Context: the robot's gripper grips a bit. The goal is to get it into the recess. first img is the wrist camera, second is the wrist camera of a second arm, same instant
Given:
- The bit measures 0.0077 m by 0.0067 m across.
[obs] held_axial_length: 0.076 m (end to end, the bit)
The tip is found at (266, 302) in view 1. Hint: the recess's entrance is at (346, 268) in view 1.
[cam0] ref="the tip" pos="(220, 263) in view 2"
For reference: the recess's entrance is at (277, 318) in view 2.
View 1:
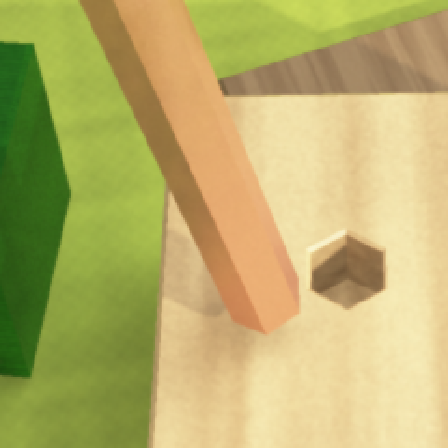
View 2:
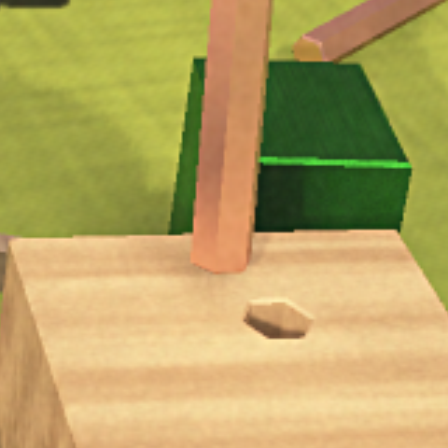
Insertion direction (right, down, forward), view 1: [0.08, 0.67, 0.73]

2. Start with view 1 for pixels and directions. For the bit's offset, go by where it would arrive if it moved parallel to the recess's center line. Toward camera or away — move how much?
5 mm away from the camera.

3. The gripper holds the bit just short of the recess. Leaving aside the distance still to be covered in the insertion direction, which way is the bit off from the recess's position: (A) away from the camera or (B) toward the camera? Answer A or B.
B
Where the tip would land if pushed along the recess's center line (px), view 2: (217, 282)
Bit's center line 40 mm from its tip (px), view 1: (160, 64)
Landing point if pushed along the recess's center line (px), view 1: (268, 315)
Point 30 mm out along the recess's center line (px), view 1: (337, 93)
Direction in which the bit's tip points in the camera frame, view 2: [-0.06, 0.97, 0.24]
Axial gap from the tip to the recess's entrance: 3 mm
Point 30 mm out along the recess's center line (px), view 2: (314, 96)

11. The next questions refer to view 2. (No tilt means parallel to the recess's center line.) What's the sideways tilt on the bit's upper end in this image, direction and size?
Left, 4°

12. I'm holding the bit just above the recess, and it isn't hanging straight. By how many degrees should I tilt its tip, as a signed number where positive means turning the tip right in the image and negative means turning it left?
-4°
